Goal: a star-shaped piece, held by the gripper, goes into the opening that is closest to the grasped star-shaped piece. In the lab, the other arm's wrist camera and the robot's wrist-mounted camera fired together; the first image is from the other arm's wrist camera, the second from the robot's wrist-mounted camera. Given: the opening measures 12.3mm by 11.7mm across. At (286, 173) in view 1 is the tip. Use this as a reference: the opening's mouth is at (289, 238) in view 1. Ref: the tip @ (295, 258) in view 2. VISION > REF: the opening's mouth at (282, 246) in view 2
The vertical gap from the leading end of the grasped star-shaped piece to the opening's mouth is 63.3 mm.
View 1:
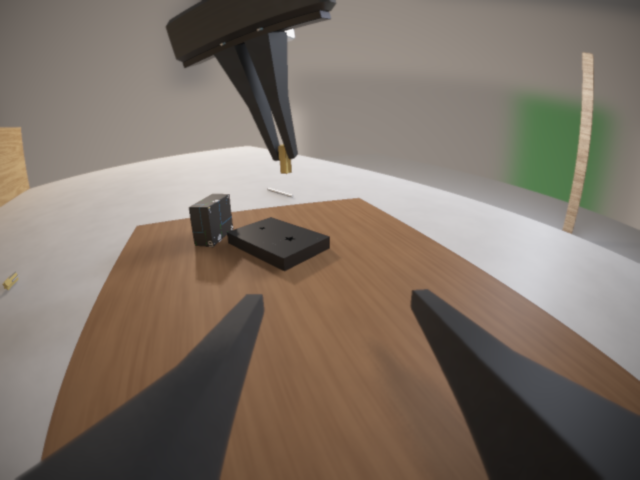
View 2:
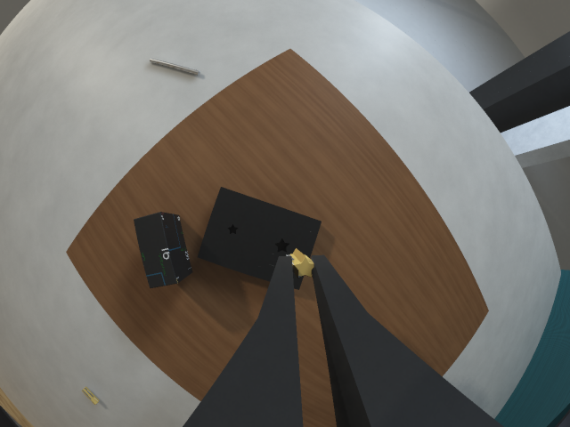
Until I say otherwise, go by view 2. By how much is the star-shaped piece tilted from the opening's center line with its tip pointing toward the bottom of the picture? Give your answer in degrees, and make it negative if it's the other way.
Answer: -2.7

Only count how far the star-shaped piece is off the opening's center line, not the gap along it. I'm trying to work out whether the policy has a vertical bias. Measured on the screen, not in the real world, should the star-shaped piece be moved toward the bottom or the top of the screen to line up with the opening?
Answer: Top

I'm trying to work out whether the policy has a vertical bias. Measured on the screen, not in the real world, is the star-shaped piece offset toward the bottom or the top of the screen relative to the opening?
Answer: Bottom
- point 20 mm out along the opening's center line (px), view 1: (288, 219)
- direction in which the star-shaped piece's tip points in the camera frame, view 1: [0.04, 0.90, 0.43]
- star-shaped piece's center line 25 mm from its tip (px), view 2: (305, 268)
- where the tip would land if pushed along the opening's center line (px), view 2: (281, 247)
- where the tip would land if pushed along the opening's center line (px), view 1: (288, 239)

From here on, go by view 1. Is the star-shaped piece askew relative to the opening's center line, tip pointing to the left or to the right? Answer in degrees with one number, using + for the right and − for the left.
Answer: 2.2

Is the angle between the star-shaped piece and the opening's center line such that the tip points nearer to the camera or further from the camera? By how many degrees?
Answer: further, 1.8°
